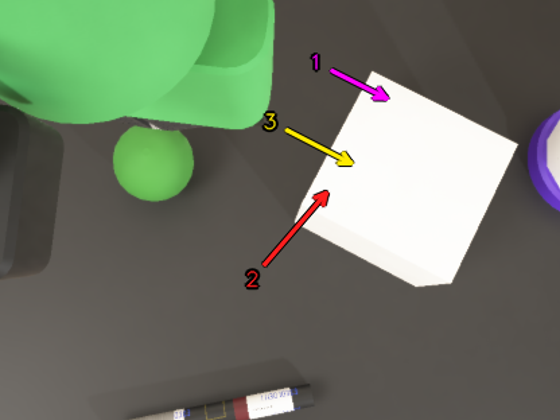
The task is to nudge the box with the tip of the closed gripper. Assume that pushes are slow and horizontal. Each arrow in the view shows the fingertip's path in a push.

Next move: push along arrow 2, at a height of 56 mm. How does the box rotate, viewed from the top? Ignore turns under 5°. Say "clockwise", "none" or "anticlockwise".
clockwise
